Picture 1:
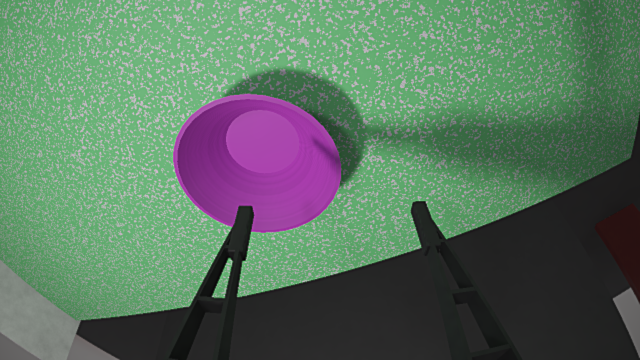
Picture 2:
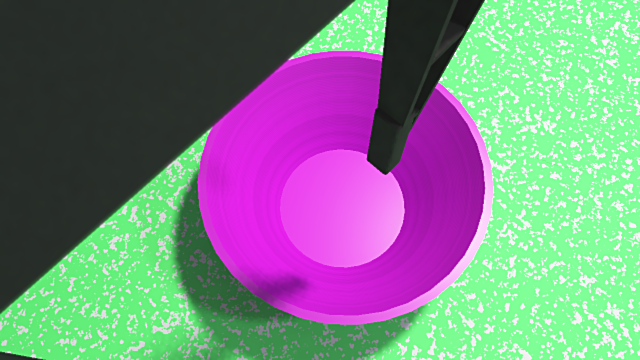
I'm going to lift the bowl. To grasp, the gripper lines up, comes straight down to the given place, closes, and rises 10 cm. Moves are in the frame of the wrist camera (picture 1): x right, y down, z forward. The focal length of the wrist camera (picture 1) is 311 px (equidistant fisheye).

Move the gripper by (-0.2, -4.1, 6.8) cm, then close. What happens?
It swings in the fingers, since they grip too far from its center of mass.

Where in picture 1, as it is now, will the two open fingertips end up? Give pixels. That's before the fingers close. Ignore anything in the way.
(270, 147) and (383, 145)

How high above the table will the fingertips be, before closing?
2.8 cm

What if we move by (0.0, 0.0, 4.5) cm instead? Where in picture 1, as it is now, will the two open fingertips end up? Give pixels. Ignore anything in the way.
(267, 204) and (392, 201)

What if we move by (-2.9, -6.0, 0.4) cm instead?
(208, 105) and (357, 99)
